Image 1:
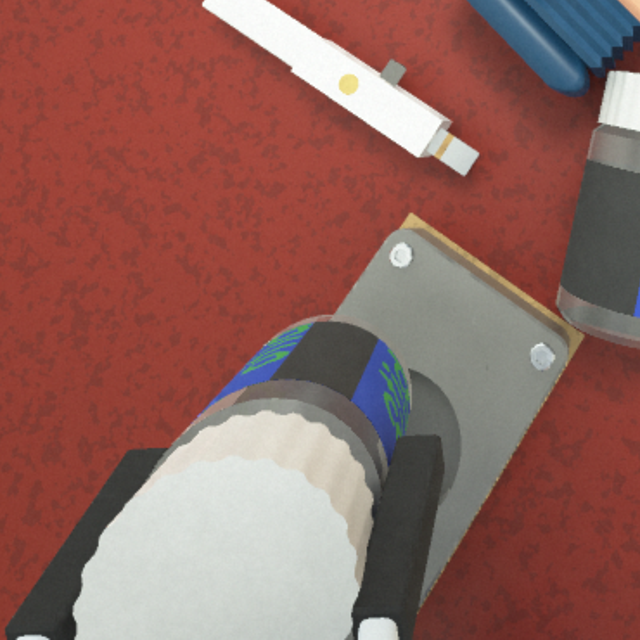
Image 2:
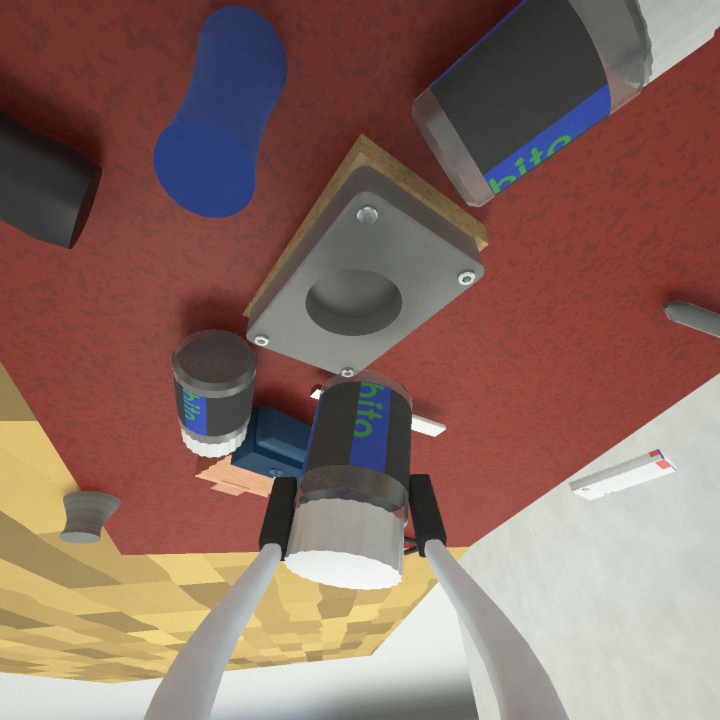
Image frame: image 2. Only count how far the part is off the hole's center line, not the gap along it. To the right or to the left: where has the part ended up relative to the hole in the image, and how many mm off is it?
To the right, 3 mm
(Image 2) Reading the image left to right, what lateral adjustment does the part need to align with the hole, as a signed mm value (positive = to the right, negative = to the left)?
-3 mm
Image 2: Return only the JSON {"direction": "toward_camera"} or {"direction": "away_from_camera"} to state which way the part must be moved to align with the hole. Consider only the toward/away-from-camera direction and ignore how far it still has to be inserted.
{"direction": "toward_camera"}
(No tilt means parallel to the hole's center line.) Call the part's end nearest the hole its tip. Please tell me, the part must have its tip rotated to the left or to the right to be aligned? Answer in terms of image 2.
To the left.
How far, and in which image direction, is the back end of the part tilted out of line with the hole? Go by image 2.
8° to the left
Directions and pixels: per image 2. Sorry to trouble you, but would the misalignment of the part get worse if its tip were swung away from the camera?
Yes
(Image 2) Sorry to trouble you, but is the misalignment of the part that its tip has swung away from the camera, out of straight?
Yes
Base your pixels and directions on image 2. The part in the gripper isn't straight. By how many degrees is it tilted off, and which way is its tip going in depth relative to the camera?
8°, tip away from the camera
